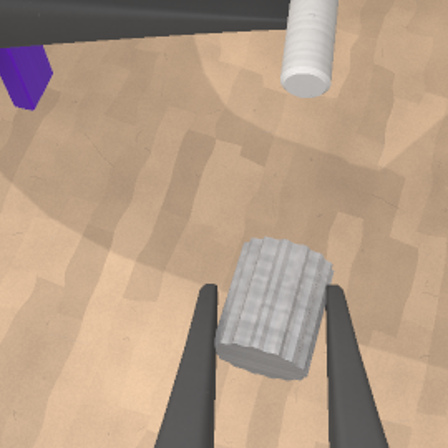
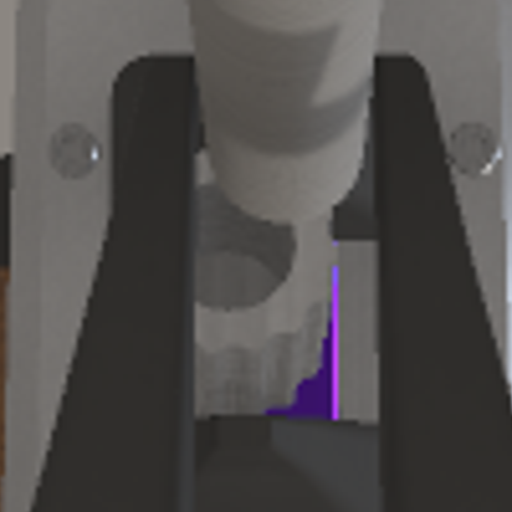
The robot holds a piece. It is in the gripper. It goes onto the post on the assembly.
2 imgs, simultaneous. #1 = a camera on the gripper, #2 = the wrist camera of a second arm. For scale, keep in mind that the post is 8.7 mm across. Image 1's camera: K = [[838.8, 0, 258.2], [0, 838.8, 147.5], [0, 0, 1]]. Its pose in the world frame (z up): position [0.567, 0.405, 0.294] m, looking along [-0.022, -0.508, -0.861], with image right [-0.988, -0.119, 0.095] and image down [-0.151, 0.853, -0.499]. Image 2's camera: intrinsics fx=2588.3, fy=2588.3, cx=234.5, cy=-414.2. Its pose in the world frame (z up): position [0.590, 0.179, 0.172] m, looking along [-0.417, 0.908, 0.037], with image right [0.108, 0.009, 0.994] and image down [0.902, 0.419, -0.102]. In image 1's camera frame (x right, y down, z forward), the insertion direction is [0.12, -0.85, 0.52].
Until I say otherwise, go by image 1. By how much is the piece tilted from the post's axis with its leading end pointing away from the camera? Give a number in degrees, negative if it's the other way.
-2
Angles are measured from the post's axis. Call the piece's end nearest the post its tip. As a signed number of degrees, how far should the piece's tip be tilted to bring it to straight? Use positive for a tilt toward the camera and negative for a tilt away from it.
-2°
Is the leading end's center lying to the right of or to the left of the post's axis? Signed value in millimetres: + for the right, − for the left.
0
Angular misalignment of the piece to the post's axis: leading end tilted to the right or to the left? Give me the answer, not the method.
Right
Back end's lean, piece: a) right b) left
b
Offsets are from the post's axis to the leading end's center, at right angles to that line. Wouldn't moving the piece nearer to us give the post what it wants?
Yes
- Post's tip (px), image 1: [305, 86]
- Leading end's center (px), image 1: [288, 258]
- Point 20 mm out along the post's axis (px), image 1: [293, 189]
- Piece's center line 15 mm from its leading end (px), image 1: [261, 351]
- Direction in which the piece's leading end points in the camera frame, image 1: [0.27, -0.84, 0.47]
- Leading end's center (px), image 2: [228, 244]
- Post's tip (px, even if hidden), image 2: [285, 146]
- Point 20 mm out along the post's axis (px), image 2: [285, 217]
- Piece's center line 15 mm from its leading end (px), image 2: [225, 317]
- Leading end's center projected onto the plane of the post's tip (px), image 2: [217, 142]
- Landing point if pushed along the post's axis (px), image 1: [305, 98]
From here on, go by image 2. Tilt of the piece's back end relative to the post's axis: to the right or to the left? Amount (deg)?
Left, 2°
